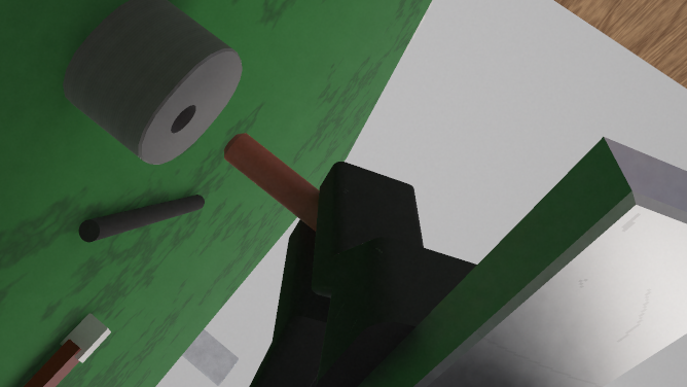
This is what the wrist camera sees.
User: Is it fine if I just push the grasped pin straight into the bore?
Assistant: No. Swing the grasped pin's tail end 3 degrees closer to the camera, pivoting on its tip. Move the grasped pin 0.20 cm down in the image and 0.32 cm farther from the camera. Then push it straight in.
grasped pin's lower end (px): (231, 142)
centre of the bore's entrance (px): (183, 119)
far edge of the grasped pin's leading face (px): (233, 144)
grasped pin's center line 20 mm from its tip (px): (313, 207)
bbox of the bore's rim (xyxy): [170, 105, 196, 133]
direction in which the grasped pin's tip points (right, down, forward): [-0.79, -0.61, 0.08]
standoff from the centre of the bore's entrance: 1.14 cm
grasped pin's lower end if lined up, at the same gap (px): (228, 153)
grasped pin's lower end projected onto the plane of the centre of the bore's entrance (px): (185, 107)
